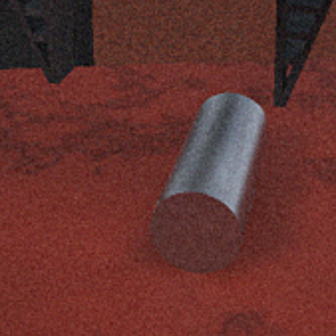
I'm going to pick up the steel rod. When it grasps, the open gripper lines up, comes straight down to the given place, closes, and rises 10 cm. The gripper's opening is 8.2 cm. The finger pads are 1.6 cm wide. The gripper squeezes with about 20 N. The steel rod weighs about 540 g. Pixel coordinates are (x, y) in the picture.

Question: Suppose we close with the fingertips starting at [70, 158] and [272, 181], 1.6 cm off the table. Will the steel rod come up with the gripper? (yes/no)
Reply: yes
